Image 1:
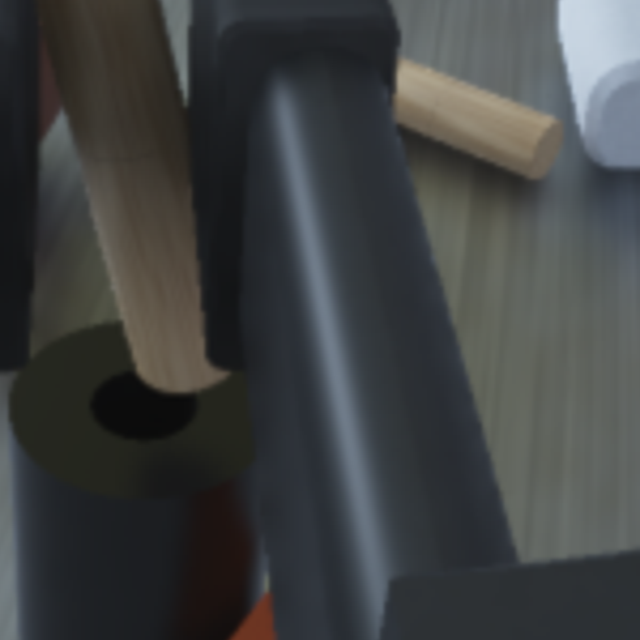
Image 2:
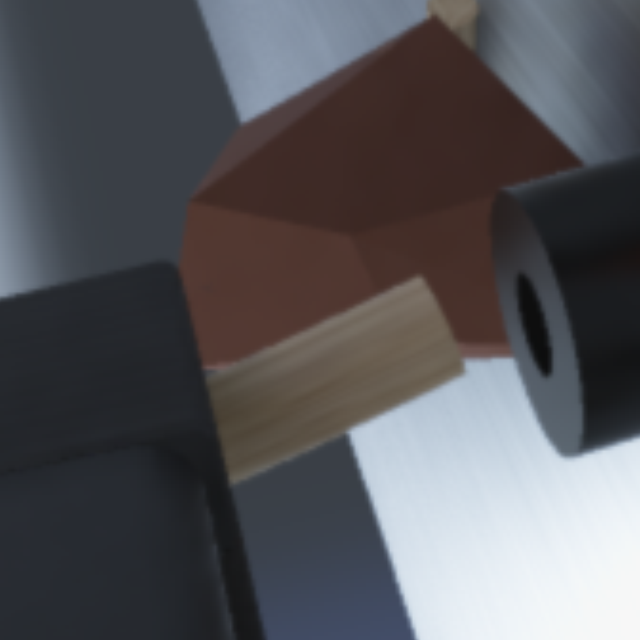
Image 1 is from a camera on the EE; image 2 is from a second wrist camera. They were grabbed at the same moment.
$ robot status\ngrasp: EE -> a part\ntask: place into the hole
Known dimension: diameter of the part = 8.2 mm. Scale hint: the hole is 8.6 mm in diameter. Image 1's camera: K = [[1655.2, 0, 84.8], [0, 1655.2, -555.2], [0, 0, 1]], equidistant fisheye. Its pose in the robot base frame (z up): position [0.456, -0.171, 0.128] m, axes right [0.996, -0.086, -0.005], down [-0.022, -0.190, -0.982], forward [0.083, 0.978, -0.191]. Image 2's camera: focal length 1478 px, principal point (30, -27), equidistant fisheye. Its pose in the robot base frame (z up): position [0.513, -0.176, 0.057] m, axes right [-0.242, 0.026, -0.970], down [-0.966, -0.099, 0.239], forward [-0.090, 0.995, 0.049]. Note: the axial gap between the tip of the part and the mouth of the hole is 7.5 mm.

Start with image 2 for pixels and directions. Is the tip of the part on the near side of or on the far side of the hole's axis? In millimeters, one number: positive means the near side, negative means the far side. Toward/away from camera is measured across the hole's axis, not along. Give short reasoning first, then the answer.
Image 2: tip at (442, 325), hole at (534, 325)
Image 1: tip at (189, 354), hole at (144, 404)
Let g be the gap along the axis, d the offset away from image 2's camera, and s the offset downward in image 2
s ≈ -1.9 mm
In image 2 it looks 6.6 mm out along the axis: 0.98 g + 0.22 d = 6.6
In image 1 it looks 3.4 mm across the axis (right is positive): -0.5 d - 0.86 s = 3.4
Solving: g = 7.5 mm, d = -3.5 mm
Answer: 3.5
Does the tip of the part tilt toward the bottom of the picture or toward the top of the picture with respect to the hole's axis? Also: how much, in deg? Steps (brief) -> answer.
Tip at (442, 325)
10 mm back along its center line: (321, 383)
If it were straight, that would be at (313, 359)
The difference has a component of 25.3 px toward the bottom of the picture
At about 13.37 px/mm, that's 25.3 / 13.37 = 1.9 mm
Its rear end leans asin(1.9 / 10) = 11° that way, so its tip points toward the top of the picture
Answer: 11 deg up
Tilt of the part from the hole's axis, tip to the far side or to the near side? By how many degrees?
5 deg to the near side
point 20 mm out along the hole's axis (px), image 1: (147, 215)
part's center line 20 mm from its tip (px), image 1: (138, 158)
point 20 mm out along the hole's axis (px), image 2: (283, 393)
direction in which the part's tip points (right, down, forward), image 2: [0.90, -0.43, -0.07]
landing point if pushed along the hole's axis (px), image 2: (537, 298)
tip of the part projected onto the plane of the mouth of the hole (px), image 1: (186, 421)
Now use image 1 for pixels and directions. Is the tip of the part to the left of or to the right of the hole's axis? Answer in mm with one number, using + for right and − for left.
3.4
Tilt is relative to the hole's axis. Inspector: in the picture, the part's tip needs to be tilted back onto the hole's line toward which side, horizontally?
Left
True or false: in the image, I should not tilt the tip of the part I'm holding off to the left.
False
